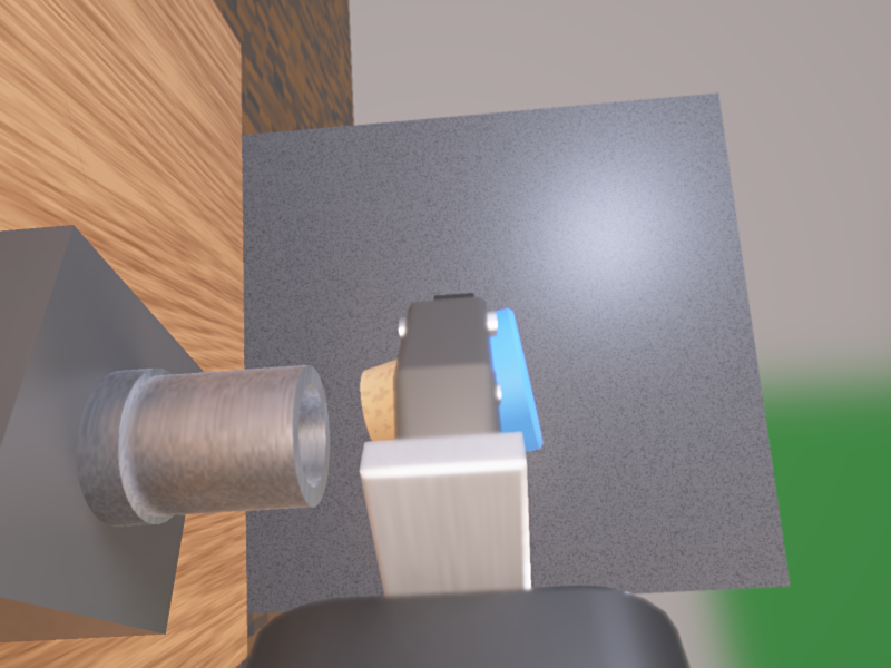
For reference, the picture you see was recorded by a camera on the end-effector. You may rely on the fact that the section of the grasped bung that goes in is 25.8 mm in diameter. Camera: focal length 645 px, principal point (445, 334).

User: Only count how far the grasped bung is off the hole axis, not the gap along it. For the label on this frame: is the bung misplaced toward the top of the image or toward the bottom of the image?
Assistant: Top

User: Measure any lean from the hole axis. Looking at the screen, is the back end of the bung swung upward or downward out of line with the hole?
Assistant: upward

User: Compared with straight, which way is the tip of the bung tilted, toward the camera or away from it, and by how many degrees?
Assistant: Away from the camera, 5°
